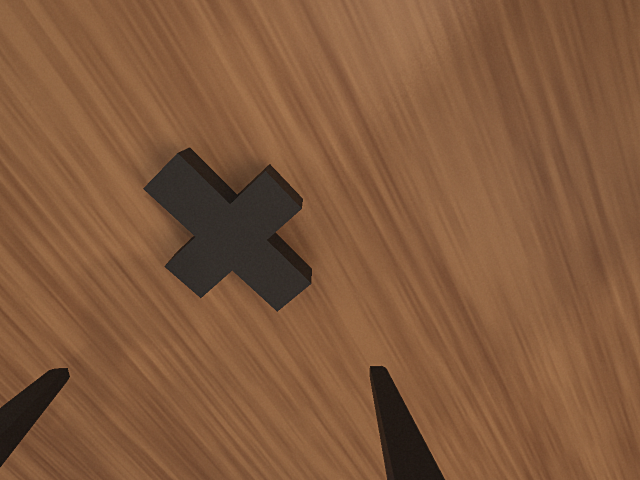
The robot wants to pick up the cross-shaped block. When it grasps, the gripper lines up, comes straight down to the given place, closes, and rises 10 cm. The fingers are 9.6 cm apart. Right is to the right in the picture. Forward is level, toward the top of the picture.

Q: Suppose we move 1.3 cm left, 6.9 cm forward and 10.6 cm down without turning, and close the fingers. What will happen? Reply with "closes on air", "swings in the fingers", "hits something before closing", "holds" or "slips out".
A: closes on air

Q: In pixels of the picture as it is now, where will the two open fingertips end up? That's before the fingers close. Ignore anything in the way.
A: (133, 120) and (323, 120)

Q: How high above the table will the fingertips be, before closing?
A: 0.5 cm

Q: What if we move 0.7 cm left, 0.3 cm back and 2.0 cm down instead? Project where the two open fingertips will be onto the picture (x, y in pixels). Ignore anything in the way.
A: (81, 344) and (342, 342)

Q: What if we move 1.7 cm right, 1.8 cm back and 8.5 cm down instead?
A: (200, 294) and (379, 293)

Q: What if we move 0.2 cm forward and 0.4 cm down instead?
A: (74, 360) and (368, 357)

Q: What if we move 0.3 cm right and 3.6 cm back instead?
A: (100, 456) and (373, 453)
